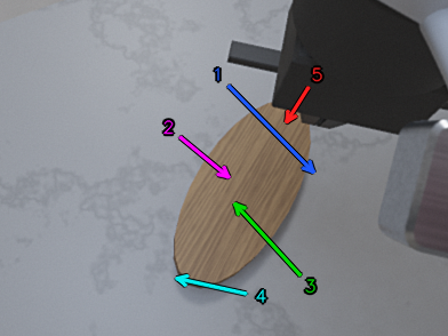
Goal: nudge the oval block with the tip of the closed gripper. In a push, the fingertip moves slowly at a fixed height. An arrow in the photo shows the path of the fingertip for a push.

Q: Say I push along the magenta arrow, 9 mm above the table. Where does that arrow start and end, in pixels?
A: From (180, 137) to (228, 176)

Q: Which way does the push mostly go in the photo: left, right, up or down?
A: right

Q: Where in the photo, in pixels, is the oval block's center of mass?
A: (243, 190)

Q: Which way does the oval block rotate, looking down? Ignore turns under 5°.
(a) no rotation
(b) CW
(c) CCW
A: a
